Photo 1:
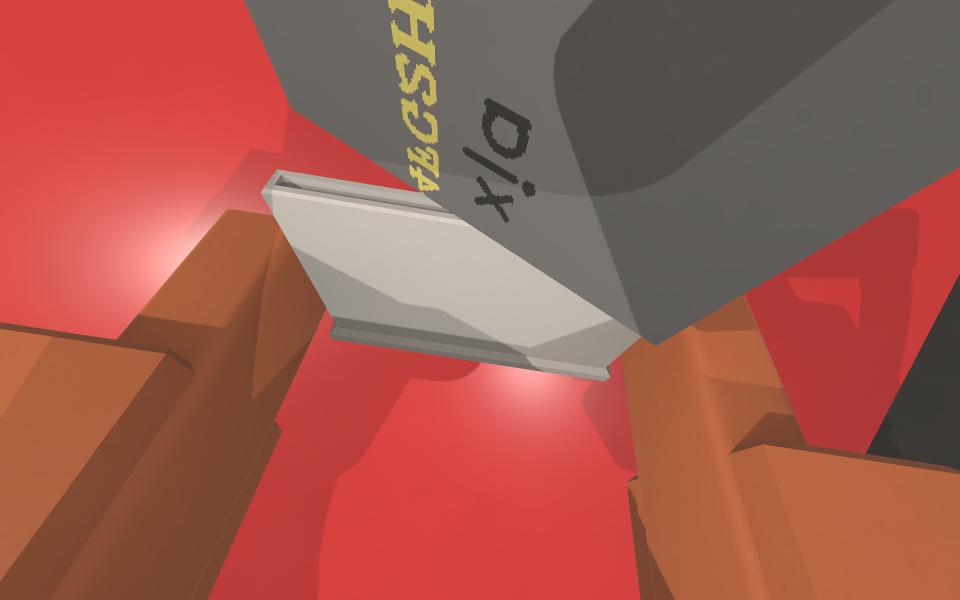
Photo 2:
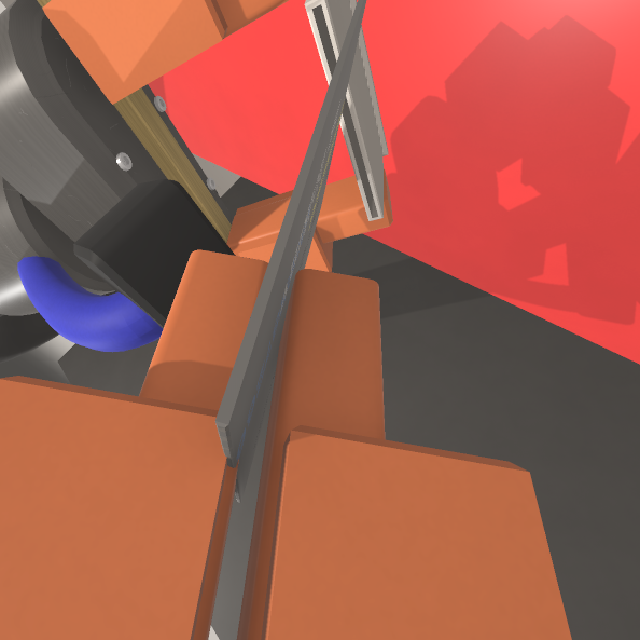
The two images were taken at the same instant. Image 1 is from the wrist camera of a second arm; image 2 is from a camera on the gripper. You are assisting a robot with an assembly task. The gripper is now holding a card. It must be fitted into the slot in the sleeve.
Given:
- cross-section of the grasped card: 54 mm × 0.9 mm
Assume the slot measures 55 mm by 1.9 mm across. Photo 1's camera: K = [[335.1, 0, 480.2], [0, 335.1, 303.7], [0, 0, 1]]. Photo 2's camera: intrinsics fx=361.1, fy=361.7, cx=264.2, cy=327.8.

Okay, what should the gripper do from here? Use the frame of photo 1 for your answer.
Tilt the card's back end 5° further from the camera, pivoting on its tip. Roll it 29° anticlockwise, as seen from its back end. Move the card 5.6 mm to the right and 1.5 mm further from the camera. Then slide it straight in.
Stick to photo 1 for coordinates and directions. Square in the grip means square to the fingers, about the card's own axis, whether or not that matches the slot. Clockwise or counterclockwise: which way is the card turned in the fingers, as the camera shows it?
counterclockwise
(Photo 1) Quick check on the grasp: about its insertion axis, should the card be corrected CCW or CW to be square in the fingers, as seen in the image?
CW
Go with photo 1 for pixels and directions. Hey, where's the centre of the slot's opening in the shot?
[496, 215]
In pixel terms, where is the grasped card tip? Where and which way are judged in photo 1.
[451, 209]
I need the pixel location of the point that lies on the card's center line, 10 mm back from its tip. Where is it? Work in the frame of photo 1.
[451, 135]
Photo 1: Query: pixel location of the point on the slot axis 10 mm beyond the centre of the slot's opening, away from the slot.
[510, 141]
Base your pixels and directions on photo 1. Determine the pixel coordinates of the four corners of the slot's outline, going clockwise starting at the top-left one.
[284, 175], [705, 244], [708, 255], [277, 185]
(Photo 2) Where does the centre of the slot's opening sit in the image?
[352, 134]
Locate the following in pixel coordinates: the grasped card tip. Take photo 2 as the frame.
[338, 118]
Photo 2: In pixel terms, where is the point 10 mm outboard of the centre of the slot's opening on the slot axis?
[350, 156]
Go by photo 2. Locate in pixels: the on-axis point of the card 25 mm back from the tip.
[320, 182]
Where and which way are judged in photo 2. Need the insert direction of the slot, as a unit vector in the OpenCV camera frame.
[0.18, -0.82, 0.54]
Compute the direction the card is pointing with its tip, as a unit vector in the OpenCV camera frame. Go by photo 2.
[0.26, -0.83, 0.50]
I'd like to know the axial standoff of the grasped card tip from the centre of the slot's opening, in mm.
1.4
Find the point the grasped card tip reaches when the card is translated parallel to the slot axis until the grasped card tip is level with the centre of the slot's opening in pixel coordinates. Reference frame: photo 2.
[339, 115]
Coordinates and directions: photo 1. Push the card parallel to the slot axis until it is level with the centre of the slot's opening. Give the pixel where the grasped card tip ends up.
[450, 218]
